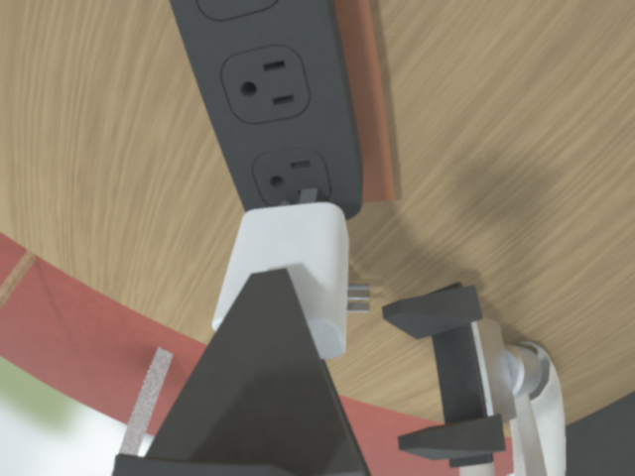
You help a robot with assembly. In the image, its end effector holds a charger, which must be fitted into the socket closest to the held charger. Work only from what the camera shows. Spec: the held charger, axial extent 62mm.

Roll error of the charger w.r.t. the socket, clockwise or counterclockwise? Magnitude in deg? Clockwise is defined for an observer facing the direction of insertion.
clockwise, 1°
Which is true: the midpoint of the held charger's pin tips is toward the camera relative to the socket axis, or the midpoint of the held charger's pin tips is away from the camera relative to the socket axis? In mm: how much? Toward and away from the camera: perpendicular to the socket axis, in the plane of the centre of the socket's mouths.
away, 9.0 mm
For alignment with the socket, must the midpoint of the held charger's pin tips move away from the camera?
no
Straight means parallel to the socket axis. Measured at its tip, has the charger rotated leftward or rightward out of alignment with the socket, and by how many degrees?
Leftward, 3°
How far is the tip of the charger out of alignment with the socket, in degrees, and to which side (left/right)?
3 degrees, left
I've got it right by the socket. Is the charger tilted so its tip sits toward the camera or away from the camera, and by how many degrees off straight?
Tip toward the camera, 5°
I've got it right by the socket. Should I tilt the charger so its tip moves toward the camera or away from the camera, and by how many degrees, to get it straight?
Tip away from the camera, 5°
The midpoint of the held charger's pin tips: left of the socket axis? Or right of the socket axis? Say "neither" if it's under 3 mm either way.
right
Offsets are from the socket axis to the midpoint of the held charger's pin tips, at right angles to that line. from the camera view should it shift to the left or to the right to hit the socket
to the left
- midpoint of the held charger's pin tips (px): (300, 203)
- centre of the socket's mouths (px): (291, 180)
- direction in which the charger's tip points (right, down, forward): [0.08, -0.72, 0.69]
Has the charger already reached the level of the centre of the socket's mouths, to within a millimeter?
yes
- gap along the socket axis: 0.9 mm
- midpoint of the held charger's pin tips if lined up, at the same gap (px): (291, 181)
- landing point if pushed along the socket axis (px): (300, 201)
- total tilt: 6°
